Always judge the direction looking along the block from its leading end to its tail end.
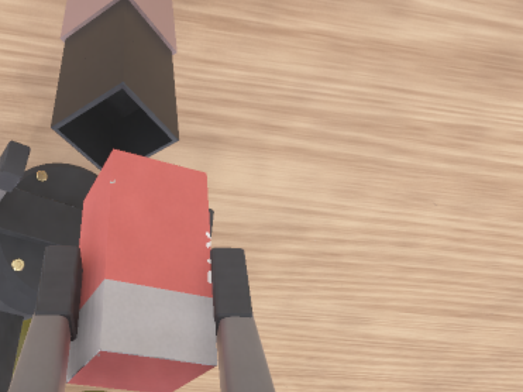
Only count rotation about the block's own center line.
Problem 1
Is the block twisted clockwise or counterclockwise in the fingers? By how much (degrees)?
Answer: 21 degrees counterclockwise
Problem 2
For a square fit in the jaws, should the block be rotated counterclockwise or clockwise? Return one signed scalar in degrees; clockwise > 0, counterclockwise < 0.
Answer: 21
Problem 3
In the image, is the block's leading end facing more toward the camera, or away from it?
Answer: Away
